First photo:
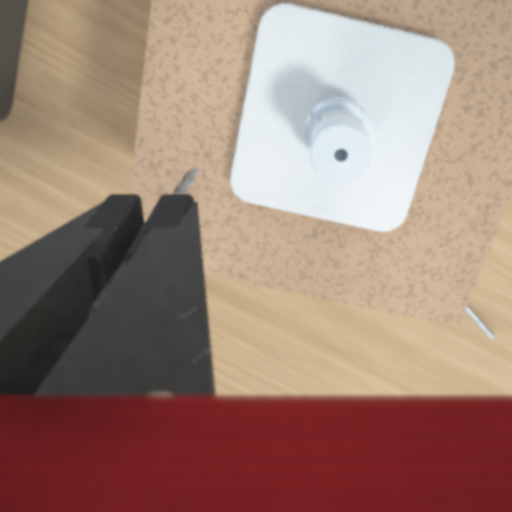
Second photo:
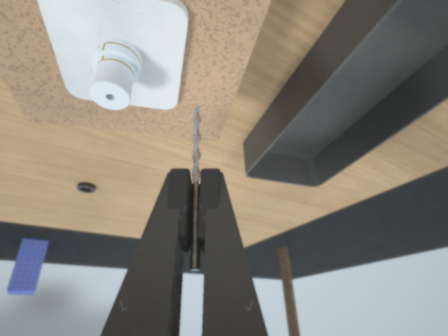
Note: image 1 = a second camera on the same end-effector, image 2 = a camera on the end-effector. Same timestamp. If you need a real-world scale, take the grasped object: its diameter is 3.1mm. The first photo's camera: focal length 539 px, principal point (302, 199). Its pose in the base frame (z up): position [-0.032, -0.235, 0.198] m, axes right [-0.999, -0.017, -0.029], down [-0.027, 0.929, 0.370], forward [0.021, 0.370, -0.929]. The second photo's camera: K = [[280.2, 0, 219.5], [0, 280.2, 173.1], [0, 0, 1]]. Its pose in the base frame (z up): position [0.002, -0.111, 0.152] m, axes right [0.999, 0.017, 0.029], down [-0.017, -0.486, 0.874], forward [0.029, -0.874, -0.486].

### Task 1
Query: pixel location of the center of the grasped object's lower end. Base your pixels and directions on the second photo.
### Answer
(197, 107)

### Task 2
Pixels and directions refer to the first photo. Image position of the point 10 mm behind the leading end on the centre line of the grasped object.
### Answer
(184, 186)

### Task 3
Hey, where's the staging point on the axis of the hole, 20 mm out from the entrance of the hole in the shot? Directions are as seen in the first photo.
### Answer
(344, 182)

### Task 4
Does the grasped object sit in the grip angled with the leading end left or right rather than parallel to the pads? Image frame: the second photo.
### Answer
left

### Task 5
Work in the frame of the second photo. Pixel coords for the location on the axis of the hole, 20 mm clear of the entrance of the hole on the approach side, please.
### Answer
(101, 137)

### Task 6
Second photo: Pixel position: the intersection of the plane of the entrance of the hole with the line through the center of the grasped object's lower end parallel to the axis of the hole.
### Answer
(197, 91)

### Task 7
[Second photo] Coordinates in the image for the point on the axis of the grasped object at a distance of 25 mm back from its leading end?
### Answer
(196, 163)

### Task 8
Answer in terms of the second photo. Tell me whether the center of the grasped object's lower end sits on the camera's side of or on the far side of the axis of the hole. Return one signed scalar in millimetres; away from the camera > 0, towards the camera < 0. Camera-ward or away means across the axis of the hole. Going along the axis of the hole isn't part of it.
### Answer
-11.7

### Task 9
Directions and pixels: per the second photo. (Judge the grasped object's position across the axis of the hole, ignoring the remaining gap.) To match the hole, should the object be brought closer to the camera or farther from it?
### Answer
Farther

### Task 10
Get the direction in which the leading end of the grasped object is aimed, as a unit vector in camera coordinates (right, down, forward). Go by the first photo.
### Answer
[0.03, -0.37, 0.93]

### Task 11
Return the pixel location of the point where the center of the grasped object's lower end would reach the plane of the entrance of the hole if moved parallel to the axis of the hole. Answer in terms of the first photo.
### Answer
(201, 161)

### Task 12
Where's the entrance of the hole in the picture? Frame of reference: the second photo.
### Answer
(110, 97)

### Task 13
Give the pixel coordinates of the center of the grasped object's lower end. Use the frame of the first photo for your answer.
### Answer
(194, 172)

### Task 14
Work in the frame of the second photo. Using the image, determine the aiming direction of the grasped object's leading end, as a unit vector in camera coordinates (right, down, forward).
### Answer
[-0.03, -0.87, 0.49]

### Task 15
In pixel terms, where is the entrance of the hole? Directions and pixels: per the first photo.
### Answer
(341, 155)

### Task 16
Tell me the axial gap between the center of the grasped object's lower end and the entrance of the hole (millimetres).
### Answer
8.4
